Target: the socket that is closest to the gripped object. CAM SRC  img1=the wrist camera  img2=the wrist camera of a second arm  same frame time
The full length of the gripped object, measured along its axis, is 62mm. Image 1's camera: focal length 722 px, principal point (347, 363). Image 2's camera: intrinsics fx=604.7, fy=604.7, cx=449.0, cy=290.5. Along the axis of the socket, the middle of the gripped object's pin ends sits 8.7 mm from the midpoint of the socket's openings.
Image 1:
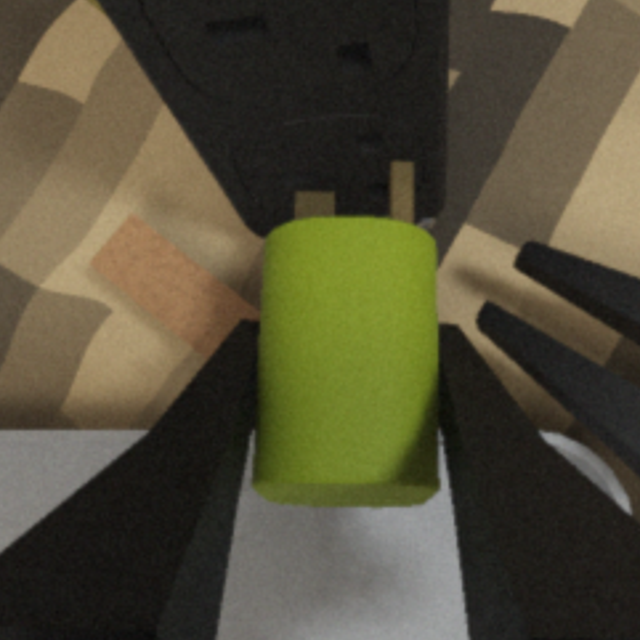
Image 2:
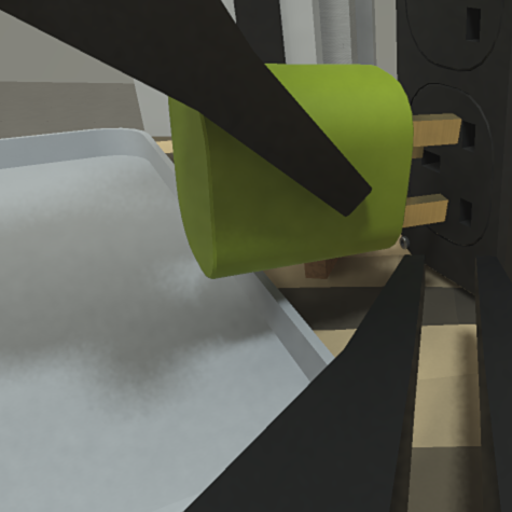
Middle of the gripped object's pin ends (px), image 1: (351, 196)
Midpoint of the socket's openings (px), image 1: (332, 174)
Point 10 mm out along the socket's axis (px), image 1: (335, 216)
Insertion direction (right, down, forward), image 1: [-0.07, -0.97, 0.22]
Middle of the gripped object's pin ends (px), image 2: (431, 155)
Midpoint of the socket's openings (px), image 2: (446, 167)
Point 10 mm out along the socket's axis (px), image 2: (417, 173)
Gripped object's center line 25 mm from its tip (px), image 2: (346, 162)
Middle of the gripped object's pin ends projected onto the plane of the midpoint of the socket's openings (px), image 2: (456, 150)
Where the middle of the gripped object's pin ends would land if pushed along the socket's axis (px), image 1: (348, 158)
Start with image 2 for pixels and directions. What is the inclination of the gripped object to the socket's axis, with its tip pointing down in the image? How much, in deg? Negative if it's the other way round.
5
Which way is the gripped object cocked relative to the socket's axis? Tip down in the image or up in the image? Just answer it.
Down
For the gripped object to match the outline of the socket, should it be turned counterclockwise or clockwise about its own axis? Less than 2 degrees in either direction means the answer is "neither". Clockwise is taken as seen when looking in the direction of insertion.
Counterclockwise
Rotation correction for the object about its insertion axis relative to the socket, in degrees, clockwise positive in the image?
-8
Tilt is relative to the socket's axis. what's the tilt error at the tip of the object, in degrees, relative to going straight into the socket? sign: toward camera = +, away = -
+3°
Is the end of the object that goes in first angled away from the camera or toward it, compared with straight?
toward
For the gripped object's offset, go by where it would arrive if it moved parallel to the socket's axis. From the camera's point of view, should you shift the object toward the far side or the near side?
The far side
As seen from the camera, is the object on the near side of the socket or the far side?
near
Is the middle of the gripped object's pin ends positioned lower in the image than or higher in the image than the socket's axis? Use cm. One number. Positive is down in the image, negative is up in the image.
-0.40
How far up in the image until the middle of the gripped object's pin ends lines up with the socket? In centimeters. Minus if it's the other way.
-0.40
